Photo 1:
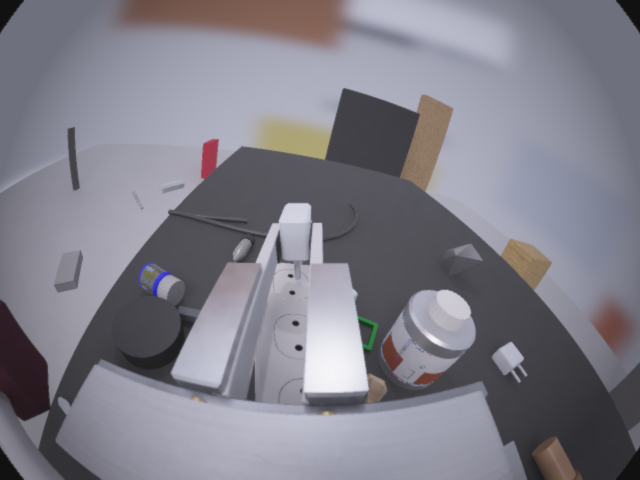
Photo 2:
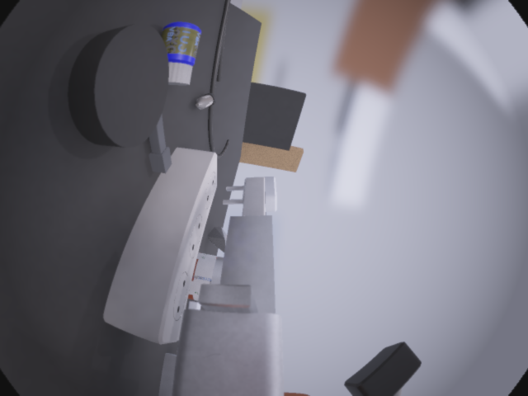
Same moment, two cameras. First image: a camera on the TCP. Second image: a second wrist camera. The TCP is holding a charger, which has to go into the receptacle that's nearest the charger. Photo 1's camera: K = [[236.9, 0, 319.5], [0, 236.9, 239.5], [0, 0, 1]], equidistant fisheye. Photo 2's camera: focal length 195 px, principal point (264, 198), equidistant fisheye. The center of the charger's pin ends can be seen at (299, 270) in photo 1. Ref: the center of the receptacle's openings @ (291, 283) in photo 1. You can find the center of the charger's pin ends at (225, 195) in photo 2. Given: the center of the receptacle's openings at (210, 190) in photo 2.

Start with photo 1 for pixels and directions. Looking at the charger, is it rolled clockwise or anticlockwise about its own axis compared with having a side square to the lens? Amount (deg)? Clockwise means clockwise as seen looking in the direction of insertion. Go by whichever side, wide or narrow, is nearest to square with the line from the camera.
6° clockwise
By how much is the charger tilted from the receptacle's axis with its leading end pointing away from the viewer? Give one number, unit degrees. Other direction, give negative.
-2
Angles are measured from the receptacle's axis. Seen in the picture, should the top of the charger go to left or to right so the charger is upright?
right
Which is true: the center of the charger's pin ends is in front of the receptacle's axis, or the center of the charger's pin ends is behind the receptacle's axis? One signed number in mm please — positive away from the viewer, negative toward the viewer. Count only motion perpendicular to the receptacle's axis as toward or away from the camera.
0.5
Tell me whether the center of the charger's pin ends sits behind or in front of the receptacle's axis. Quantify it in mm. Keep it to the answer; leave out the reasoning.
0.5 mm behind
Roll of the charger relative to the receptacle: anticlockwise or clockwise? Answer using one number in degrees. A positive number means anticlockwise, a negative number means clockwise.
-10
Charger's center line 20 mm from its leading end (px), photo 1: (297, 246)
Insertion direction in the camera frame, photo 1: [-0.22, 0.84, 0.49]
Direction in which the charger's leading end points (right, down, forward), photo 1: [0.00, 0.89, 0.46]
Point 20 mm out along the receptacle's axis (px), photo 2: (231, 193)
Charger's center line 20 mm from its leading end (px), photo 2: (246, 194)
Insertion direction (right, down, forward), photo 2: [-0.98, -0.17, -0.08]
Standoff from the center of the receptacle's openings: 13.7 mm
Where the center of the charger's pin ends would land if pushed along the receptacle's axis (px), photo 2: (210, 192)
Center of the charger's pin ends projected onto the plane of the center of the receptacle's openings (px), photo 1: (295, 284)
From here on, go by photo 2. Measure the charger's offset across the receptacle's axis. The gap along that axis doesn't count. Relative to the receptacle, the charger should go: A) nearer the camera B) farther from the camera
A
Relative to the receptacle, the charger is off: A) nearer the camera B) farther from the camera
B
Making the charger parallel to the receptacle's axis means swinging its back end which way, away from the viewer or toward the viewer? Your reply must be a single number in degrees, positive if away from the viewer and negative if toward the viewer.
7
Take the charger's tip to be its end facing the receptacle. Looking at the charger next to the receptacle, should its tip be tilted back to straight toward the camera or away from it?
Its tip should be tilted back toward the camera.
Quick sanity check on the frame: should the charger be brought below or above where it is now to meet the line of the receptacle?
Above
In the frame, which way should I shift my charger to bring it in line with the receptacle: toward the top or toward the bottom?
top
